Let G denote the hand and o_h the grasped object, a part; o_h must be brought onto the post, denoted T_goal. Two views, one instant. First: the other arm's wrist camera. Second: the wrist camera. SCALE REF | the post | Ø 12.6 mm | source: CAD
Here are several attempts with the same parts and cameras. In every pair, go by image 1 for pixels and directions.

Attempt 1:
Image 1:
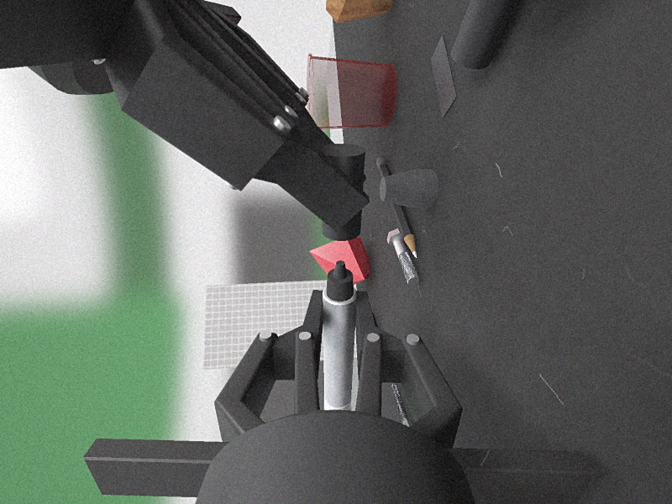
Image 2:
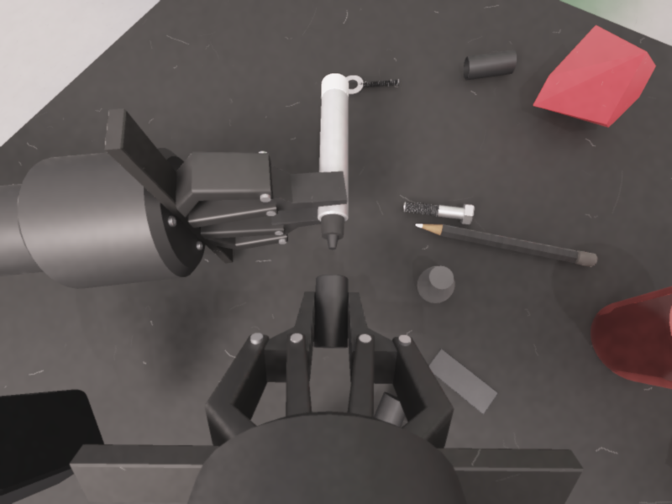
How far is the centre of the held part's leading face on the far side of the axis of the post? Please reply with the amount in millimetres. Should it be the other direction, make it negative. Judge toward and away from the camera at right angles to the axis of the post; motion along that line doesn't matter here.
0
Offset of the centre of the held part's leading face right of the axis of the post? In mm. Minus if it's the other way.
0
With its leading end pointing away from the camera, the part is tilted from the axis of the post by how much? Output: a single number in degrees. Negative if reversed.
0
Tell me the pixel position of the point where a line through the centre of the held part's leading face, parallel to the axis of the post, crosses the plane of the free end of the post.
(340, 262)
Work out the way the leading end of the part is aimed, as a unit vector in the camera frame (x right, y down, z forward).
[-0.01, 0.84, 0.55]

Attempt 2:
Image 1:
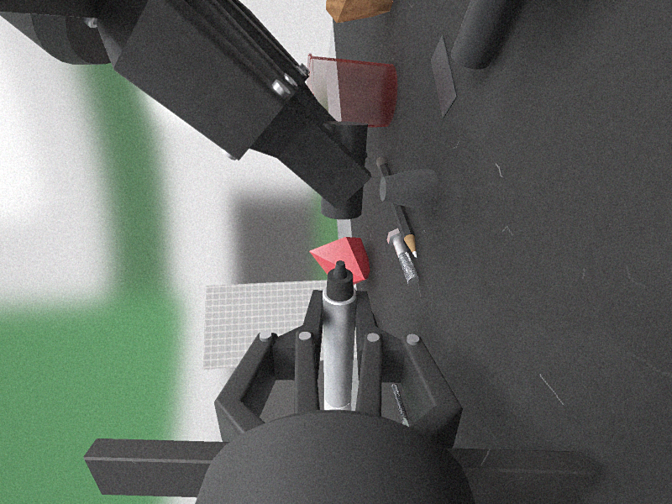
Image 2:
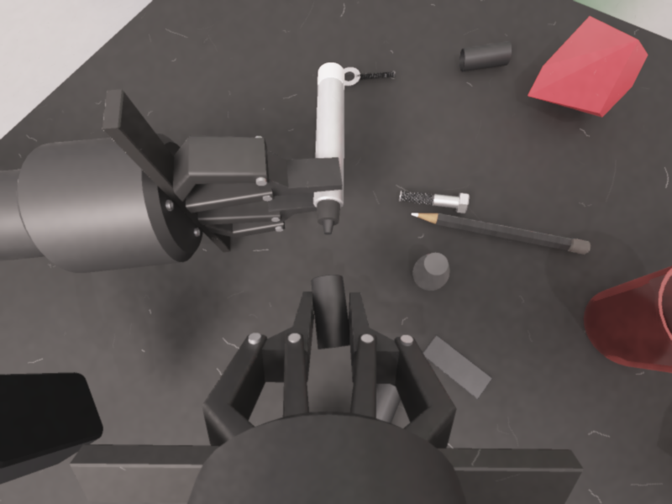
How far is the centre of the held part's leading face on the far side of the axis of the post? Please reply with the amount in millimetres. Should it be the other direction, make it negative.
0
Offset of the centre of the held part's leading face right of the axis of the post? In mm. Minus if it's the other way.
0
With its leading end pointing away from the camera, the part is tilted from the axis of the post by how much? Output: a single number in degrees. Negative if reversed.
-8
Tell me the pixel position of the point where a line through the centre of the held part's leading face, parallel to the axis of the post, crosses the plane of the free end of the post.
(340, 262)
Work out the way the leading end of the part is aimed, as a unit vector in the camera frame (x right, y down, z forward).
[-0.03, 0.90, 0.43]

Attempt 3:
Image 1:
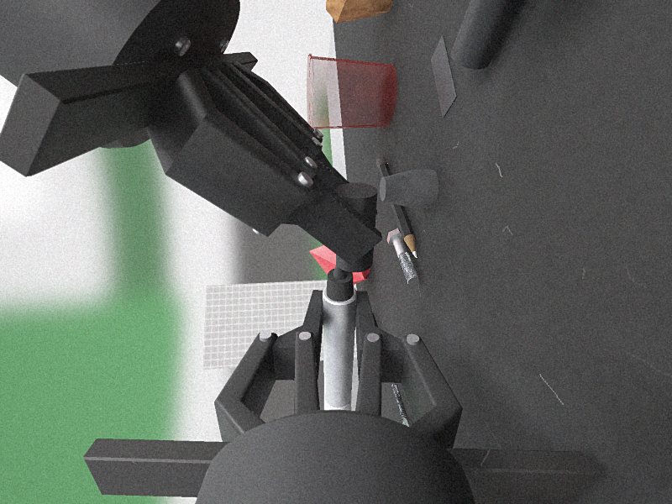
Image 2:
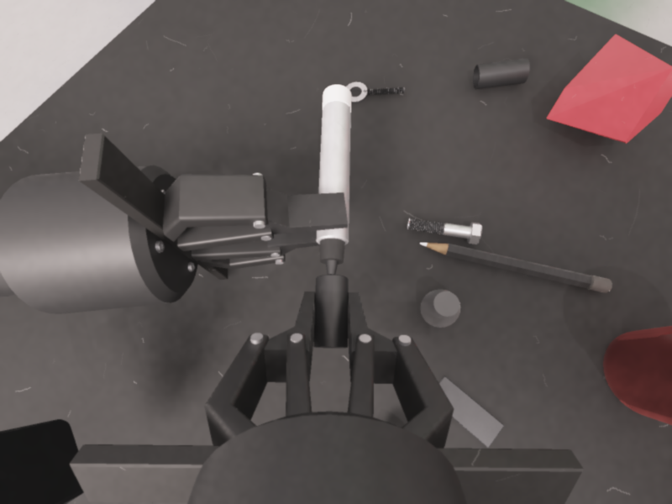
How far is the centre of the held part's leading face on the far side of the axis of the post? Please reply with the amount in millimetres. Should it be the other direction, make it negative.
0
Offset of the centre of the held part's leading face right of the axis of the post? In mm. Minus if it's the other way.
6
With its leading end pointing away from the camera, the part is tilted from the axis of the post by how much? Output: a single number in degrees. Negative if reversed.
-1
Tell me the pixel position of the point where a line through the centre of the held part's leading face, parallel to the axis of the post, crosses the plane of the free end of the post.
(354, 262)
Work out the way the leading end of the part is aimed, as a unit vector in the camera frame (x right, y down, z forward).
[0.00, 0.84, 0.54]

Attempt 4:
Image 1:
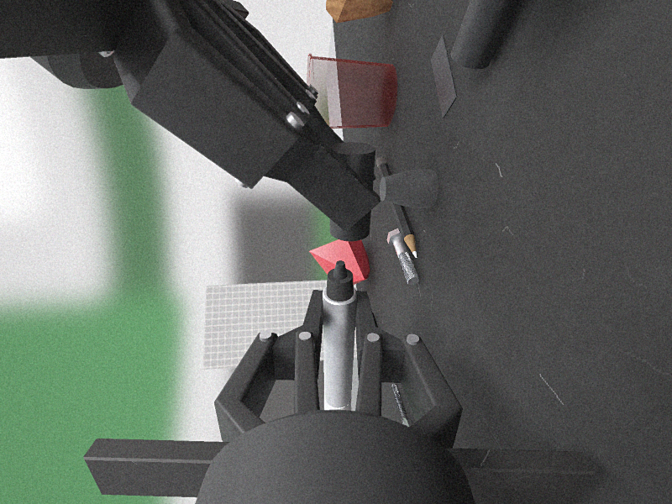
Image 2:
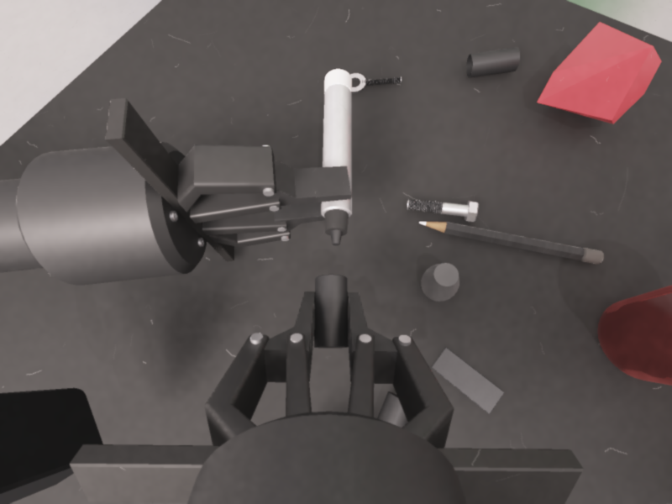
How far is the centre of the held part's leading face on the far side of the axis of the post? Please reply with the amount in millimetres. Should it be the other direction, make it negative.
-2
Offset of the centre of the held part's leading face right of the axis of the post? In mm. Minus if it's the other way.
3
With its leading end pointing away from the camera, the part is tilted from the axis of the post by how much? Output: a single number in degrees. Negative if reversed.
-1
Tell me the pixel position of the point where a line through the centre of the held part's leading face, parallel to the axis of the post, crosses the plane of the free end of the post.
(348, 265)
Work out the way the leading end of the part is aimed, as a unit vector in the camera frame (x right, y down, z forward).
[-0.01, 0.85, 0.53]
